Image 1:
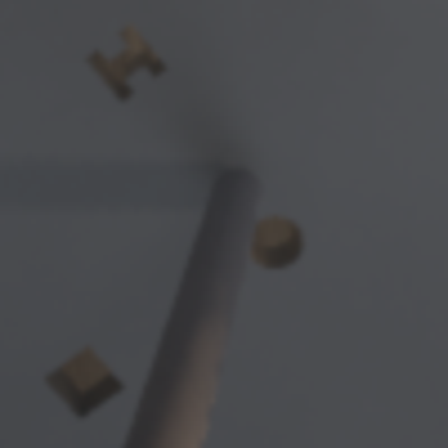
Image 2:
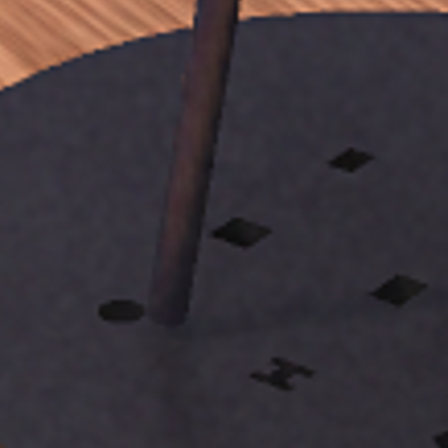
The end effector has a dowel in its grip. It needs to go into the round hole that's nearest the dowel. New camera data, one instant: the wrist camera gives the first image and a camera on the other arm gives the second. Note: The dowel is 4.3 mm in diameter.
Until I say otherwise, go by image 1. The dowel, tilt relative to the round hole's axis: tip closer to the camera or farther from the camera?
Farther

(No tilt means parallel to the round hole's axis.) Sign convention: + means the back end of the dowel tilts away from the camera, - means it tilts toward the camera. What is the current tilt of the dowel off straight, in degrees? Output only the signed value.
-2

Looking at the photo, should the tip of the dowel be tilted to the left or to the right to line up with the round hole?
To the left.

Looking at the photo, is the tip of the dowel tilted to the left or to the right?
To the right.

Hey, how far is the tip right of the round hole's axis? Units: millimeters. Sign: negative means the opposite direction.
-2.2

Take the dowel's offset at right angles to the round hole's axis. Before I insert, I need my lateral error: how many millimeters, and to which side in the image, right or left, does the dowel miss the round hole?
2.2 mm, left

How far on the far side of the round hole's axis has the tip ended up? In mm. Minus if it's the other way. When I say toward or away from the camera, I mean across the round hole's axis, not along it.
-6.0

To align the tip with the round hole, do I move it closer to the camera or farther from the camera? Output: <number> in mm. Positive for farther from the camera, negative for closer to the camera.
6.0
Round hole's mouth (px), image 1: (275, 242)
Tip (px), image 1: (237, 192)
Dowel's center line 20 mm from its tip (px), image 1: (215, 270)
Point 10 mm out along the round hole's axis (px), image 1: (284, 283)
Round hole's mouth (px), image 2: (121, 311)
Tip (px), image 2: (166, 315)
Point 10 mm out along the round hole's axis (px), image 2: (121, 228)
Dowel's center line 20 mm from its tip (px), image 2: (195, 142)
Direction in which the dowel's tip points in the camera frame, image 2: [-0.12, 0.83, 0.54]
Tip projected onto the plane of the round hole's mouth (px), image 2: (166, 332)
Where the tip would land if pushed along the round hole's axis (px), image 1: (236, 185)

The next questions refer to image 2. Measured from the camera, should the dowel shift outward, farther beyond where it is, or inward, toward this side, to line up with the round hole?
Outward
